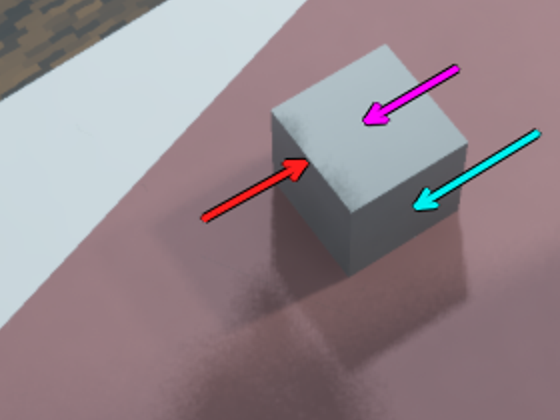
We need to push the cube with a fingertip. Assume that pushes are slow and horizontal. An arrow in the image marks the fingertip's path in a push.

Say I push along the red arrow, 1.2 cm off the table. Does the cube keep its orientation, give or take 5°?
No.
